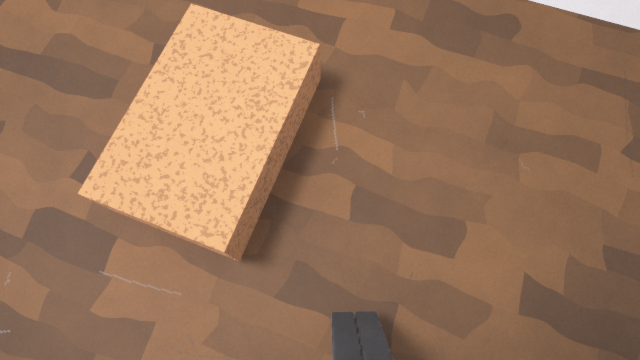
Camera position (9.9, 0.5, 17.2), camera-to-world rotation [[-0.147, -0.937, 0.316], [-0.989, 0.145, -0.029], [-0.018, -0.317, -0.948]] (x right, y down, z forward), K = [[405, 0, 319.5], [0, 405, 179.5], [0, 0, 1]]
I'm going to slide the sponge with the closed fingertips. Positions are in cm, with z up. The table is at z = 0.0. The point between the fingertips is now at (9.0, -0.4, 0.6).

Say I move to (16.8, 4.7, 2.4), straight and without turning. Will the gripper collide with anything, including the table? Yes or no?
Yes
